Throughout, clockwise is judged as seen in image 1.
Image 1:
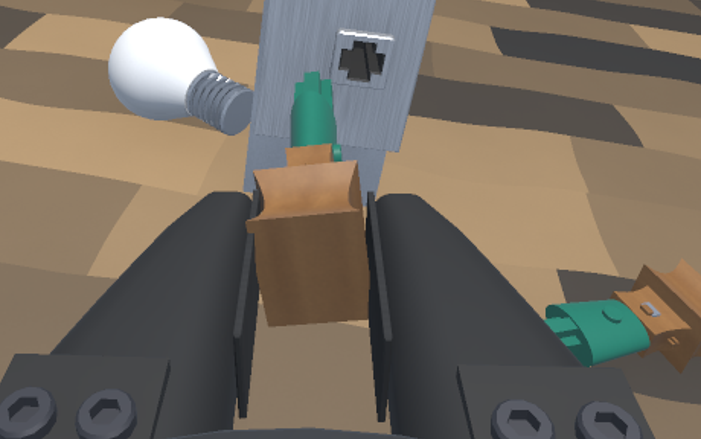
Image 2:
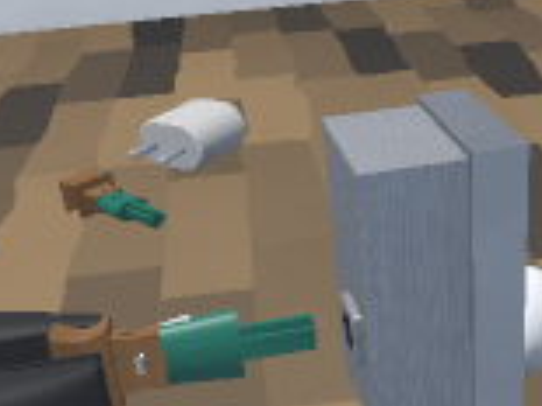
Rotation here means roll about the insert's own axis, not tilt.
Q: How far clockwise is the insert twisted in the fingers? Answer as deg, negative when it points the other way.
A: -8
